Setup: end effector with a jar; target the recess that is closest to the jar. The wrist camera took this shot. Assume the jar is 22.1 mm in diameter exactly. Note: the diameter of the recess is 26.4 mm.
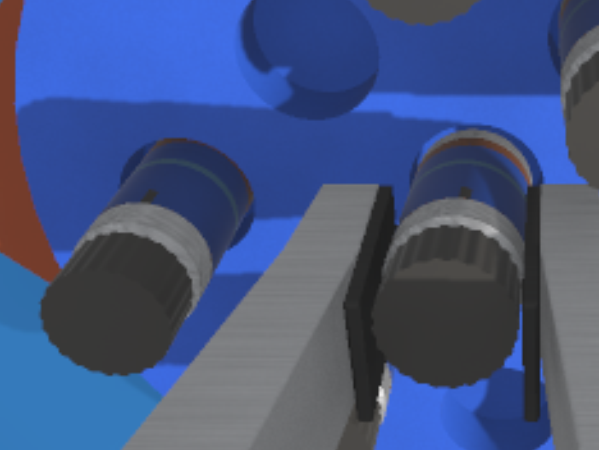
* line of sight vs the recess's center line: 27°
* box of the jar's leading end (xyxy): [428, 136, 522, 224]
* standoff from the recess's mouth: 3.3 mm
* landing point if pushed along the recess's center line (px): (476, 173)
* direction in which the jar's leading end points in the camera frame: [0.01, -0.42, 0.91]
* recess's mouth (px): (476, 186)

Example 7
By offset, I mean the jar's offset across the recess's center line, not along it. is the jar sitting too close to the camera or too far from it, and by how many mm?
too close to the camera, 2.7 mm

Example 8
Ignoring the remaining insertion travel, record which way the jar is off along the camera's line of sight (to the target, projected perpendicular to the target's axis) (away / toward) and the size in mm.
Toward, 2.7 mm
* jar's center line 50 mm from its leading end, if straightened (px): (454, 329)
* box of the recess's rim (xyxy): [409, 124, 543, 244]

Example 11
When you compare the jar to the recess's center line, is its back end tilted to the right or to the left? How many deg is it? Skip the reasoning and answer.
left, 1°

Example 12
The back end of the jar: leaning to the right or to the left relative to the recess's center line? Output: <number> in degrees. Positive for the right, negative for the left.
-1
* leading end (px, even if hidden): (475, 181)

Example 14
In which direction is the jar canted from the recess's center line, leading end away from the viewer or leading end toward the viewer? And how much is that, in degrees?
away, 6°

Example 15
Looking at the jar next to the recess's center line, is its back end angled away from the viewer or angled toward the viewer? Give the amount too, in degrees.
toward, 6°
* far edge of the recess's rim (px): (468, 243)
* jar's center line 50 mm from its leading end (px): (450, 299)
